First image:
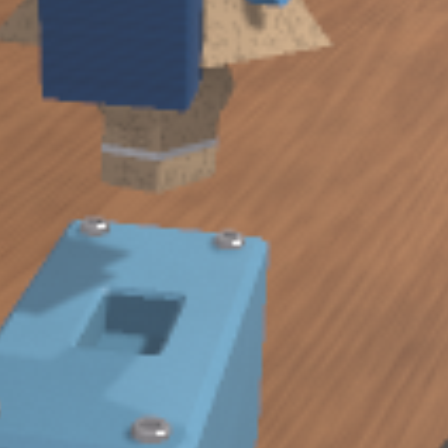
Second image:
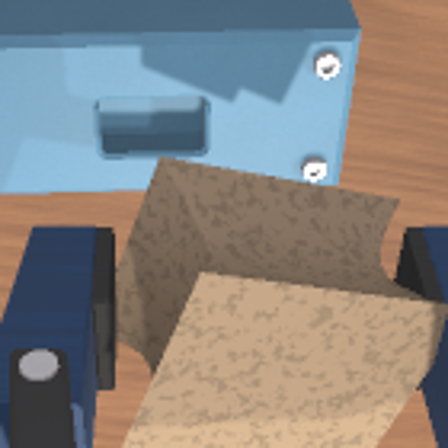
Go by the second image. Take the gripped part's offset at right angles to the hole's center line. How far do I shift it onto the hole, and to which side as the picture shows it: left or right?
9.4 mm to the left
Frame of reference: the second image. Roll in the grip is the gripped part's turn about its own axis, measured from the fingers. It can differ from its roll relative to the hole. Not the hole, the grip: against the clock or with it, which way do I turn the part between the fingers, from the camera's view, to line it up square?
against
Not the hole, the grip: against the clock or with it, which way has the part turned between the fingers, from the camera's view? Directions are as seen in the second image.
with
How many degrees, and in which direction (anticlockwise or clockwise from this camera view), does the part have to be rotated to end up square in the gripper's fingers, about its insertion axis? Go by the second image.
19°, anticlockwise
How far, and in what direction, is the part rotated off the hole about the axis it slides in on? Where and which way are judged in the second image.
19 degrees clockwise
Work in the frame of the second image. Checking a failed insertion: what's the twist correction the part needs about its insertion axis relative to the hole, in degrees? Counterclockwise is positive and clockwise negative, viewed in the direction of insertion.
19°
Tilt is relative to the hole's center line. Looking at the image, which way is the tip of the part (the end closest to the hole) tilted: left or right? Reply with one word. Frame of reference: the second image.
left
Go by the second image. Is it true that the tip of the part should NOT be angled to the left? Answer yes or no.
yes
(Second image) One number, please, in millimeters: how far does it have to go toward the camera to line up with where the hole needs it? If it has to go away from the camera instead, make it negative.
+2.6 mm
